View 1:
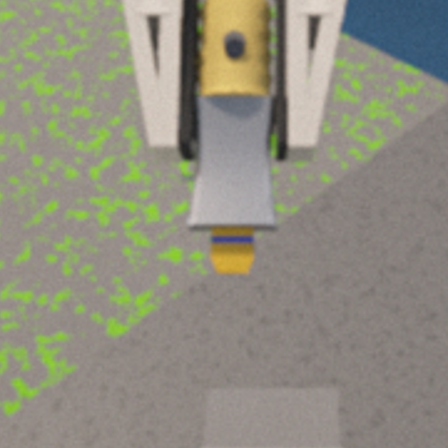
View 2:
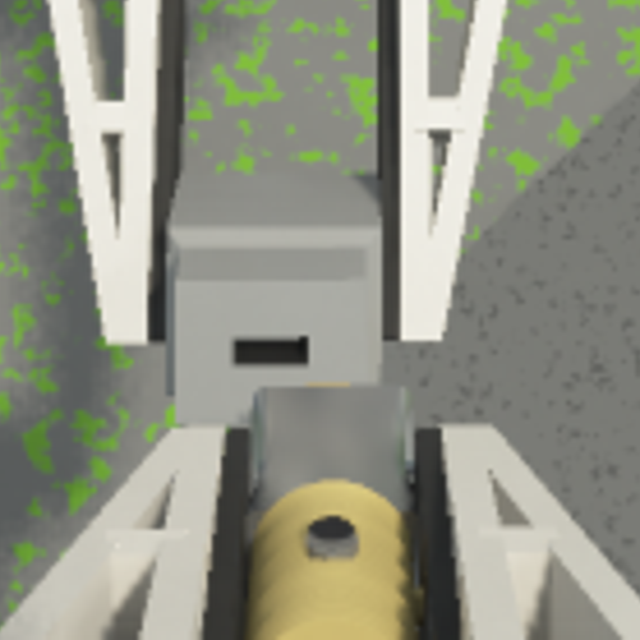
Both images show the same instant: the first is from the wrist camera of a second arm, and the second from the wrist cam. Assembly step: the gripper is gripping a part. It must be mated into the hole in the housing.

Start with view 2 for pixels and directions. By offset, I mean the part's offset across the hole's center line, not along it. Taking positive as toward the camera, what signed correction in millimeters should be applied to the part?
-3.6 mm
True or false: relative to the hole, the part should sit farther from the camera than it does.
True
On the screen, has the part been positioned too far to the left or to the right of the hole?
It has been positioned too far to the right.
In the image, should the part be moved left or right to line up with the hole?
Left
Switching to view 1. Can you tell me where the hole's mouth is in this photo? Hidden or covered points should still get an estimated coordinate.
(272, 389)
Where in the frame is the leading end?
(232, 273)
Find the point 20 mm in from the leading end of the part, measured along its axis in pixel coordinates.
(234, 132)
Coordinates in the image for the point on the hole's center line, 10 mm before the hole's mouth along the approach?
(272, 312)
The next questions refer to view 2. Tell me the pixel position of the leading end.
(332, 391)
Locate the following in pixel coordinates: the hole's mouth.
(270, 351)
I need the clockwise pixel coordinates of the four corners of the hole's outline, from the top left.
(232, 337), (309, 337), (309, 365), (232, 365)
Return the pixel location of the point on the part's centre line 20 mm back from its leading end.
(332, 522)
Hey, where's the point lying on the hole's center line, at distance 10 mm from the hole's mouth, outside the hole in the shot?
(266, 404)
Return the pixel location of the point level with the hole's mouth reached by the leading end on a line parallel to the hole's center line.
(333, 313)
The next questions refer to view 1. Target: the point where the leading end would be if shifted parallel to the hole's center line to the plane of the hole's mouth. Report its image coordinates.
(230, 388)
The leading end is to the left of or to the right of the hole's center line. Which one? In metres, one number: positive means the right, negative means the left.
-0.0057
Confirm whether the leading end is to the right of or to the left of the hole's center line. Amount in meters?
0.0057 m left
